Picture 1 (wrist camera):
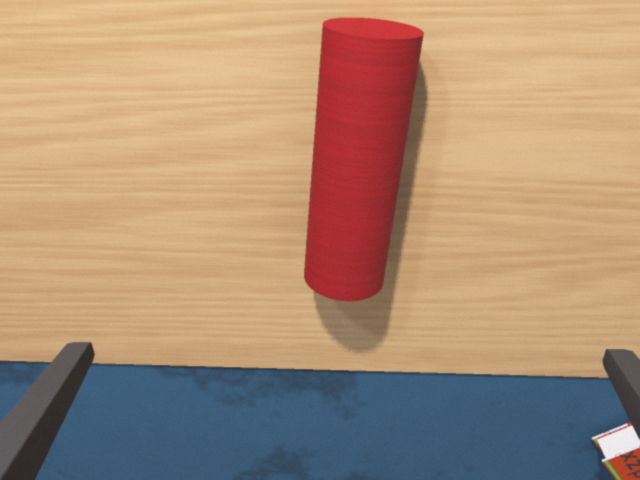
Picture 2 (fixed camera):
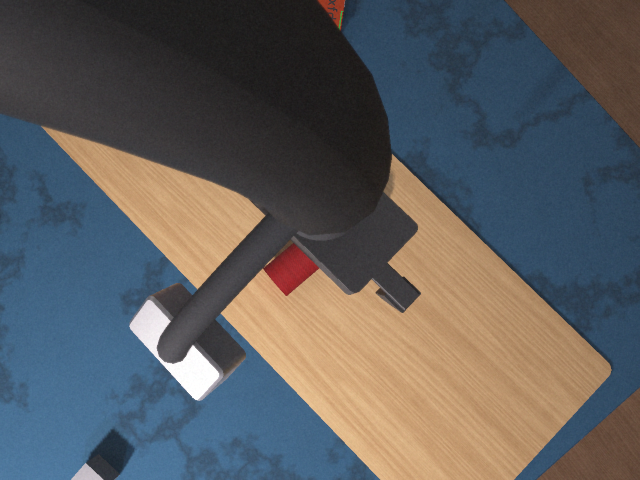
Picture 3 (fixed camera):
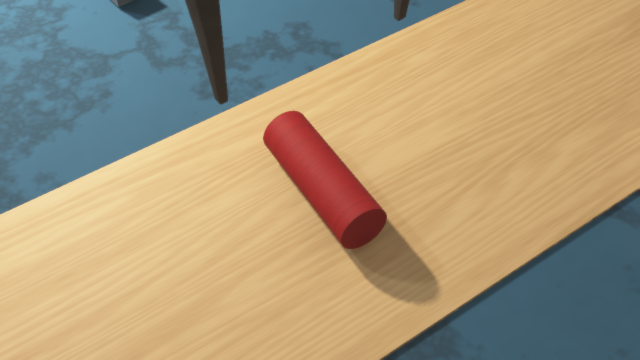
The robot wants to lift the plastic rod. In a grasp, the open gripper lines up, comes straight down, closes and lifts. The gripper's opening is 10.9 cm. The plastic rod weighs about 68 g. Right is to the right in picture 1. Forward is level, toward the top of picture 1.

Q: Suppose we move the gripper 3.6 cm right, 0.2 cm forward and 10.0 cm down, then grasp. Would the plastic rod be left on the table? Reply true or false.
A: false

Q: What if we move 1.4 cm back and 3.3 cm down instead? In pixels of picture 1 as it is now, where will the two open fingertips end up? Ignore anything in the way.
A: (148, 308) and (544, 312)

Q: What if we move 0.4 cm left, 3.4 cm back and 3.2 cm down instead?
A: (142, 362) and (516, 368)
